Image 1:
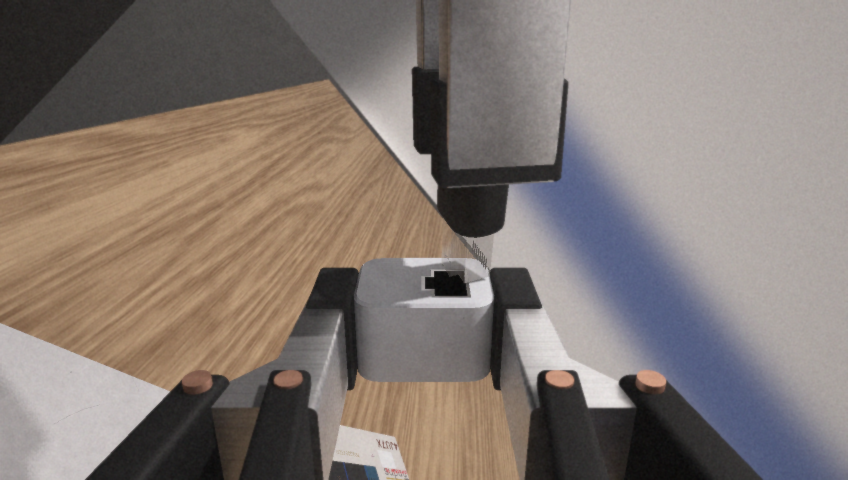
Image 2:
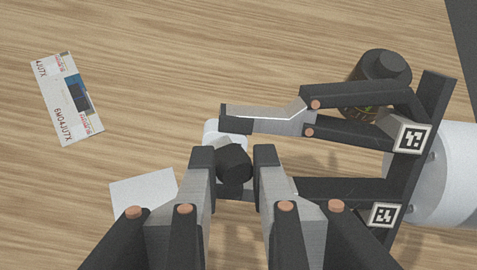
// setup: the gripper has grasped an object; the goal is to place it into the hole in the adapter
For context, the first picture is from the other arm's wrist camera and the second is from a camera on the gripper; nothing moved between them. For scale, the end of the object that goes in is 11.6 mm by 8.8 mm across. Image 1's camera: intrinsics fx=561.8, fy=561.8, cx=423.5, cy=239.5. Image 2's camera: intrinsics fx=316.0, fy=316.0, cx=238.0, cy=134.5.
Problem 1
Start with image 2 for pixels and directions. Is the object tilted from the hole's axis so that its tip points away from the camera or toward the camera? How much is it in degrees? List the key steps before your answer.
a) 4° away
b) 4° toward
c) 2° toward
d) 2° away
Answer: Tip at (218, 143)
30 mm back along its center line: (236, 171)
If it were straight, that would be at (218, 171)
The difference has a component of 1.9 px away from the camera
At about 1.99 px/mm, that's 1.9 / 1.99 = 1.0 mm
Its tail end leans asin(1.0 / 30) = 2° that way, so its tip points toward the camera
Final answer: c
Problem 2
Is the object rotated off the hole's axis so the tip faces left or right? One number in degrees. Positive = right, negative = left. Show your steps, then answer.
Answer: Tip at (218, 143)
30 mm back along its center line: (236, 171)
If it were straight, that would be at (218, 171)
The difference has a component of 17.8 px right
At about 2.27 px/mm, that's 17.8 / 2.27 = 7.8 mm
Its tail end leans asin(7.8 / 30) = 15° that way, so its tip points left
Final answer: -15
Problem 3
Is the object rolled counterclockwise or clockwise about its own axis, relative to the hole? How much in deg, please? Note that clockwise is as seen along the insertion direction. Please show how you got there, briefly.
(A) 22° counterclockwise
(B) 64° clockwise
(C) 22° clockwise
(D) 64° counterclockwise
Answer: Across its tip, its midline runs from (207, 147) to (228, 139)
Matched to the hole, that would run from (207, 143) to (228, 143)
So it's rolled about 22° counterclockwise
Final answer: A
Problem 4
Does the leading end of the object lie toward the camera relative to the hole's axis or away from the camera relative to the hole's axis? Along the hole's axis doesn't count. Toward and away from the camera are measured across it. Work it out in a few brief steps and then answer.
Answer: Image 2: tip at (218, 143), hole at (228, 149)
Image 1: tip at (466, 265), hole at (450, 283)
Let g be the gap along the axis, d the offset away from image 2's camera, and s the offset to the right in image 2
s ≈ -5.0 mm
In image 2 it looks -3.8 mm out along the axis: 0.43 g + 0.9 d + 0.03 s = -3.8
In image 1 it looks 4.4 mm out along the axis: 0.88 g - 0.09 d - 0.46 s = 4.4
Solving: g = 1.9 mm, d = -5.0 mm
Final answer: toward
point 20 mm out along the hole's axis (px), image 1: (451, 202)
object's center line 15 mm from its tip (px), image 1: (469, 215)
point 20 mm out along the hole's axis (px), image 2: (229, 167)
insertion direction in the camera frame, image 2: [-0.06, -0.39, 0.92]
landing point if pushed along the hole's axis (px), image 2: (218, 141)
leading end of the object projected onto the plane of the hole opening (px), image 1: (466, 272)
